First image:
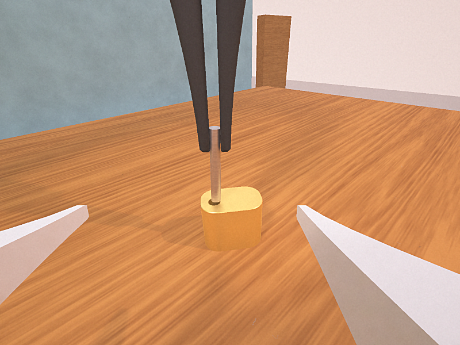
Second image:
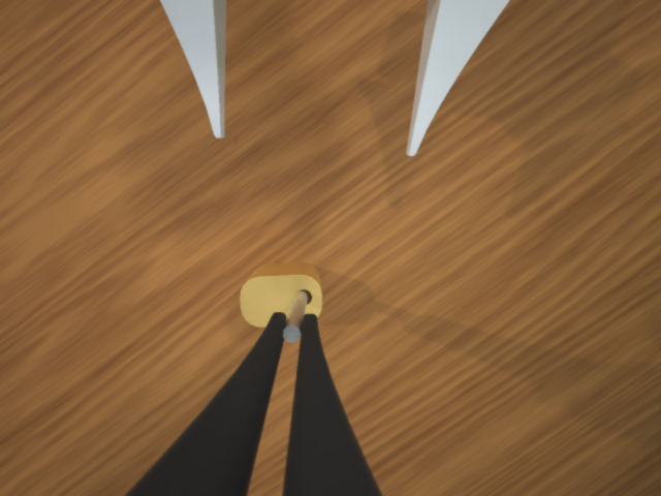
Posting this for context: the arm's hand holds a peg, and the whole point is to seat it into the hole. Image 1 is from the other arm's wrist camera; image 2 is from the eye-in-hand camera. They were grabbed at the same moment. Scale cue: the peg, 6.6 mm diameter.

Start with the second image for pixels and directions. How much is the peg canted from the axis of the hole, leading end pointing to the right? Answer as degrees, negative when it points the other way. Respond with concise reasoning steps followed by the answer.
Leading end at (301, 297)
50 mm back along its center line: (292, 332)
If it were straight, that would be at (298, 335)
The difference has a component of 6.7 px to the left
At about 2.67 px/mm, that's 6.7 / 2.67 = 2.5 mm
Its rear end leans asin(2.5 / 50) = 3° that way, so its leading end points to the right
=> +3
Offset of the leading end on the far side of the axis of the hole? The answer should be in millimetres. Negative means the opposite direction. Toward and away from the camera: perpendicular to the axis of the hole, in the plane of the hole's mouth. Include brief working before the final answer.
The second image: leading end at (301, 297), hole at (304, 297)
The first image: leading end at (216, 199), hole at (214, 201)
Let g be the gap along the axis, d the offset away from the second image's camera, and s the offset to the right in the second image
s ≈ -1.4 mm
In the second image it looks 0.0 mm out along the axis: 0.28 g + 0.96 d + 0.01 s = 0.0
In the first image it looks 1.3 mm out along the axis: 0.8 g + 0.6 d + 0.05 s = 1.3
Solving: g = 2.2 mm, d = -0.6 mm
=> -0.6
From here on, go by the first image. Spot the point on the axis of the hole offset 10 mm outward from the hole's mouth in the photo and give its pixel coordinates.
(213, 189)
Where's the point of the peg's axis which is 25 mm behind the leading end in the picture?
(215, 168)
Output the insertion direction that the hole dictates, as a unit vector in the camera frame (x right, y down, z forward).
[0.03, 0.87, 0.50]
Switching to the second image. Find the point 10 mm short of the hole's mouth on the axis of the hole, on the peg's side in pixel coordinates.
(303, 303)
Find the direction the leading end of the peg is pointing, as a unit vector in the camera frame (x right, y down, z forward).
[0.00, -0.11, 0.99]
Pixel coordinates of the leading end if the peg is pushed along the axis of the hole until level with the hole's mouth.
(301, 296)
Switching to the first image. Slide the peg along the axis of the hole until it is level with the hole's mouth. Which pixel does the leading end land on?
(216, 202)
